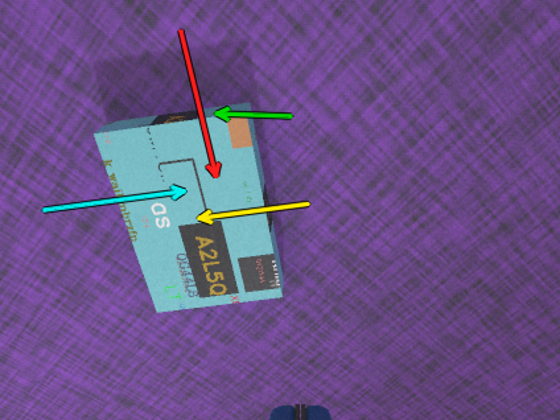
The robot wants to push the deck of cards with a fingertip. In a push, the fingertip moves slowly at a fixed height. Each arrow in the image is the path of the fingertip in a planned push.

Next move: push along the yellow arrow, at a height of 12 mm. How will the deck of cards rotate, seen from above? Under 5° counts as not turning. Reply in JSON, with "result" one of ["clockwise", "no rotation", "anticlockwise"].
{"result": "no rotation"}

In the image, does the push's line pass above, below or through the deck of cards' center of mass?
Through it
